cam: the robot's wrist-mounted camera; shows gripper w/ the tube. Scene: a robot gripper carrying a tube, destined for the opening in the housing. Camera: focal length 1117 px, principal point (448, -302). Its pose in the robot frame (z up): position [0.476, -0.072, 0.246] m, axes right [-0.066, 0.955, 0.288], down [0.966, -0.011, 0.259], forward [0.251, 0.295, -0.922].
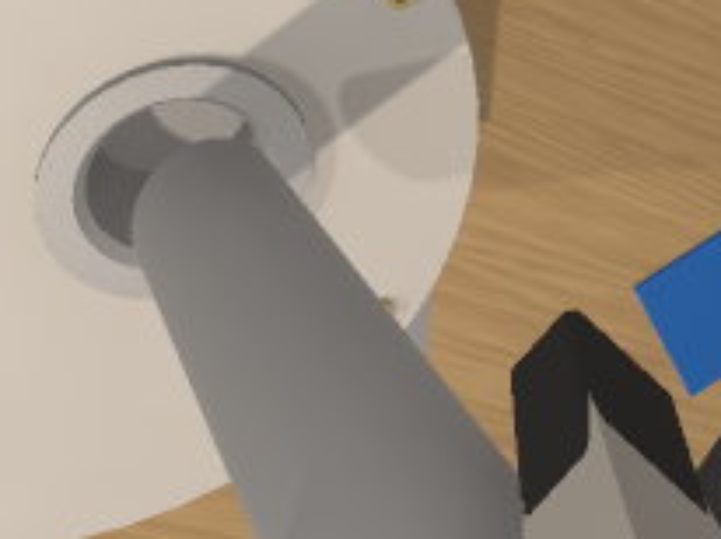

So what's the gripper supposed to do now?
Swing the tube's rear end 10 deg left and 14 deg farther from the camera, pivoting on its leading end. Move the tube 4.1 mm left and 3.3 mm farther from the camera. Then push it straight in.

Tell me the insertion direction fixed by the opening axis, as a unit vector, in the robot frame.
[0.00, 0.00, -1.00]

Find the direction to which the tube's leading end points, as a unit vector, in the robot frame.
[0.25, -0.16, -0.96]

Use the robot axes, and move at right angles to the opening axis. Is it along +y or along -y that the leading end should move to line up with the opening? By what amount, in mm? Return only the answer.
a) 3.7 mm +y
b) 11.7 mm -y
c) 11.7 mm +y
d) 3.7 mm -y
d

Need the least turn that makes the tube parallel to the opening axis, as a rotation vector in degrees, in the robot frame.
[9, 15, 0]

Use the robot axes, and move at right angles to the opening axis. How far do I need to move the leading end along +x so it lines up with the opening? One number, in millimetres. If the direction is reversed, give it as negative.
3.7

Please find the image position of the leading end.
(208, 214)

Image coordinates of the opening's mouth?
(177, 185)

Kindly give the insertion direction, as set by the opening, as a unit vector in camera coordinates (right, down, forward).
[-0.29, -0.26, 0.92]

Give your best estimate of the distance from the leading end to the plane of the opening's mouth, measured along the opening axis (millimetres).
12.1

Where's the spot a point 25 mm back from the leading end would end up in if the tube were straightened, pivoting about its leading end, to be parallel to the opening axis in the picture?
(226, 348)

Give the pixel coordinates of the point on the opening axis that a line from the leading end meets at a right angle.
(183, 239)

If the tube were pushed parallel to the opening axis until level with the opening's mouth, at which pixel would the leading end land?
(202, 161)

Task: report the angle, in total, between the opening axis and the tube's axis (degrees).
17
